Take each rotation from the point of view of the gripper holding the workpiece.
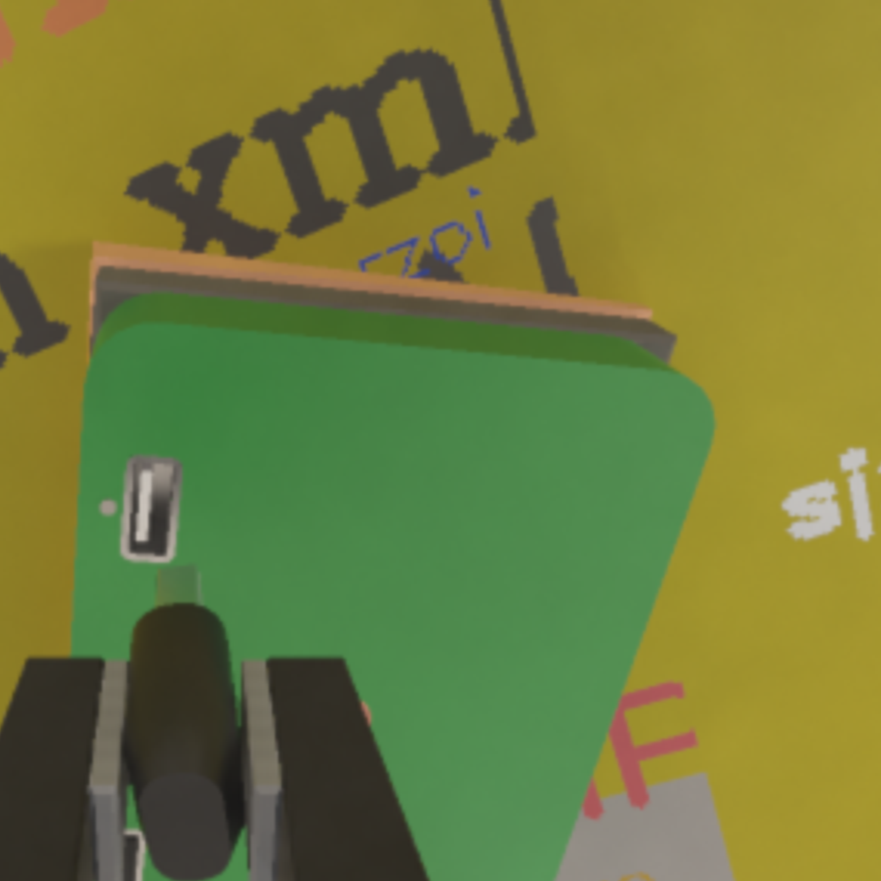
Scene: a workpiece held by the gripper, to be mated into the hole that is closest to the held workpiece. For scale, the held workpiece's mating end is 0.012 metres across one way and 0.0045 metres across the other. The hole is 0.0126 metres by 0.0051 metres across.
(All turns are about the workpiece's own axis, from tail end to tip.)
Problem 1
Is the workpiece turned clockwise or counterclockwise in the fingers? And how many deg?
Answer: Counterclockwise, 8.0°
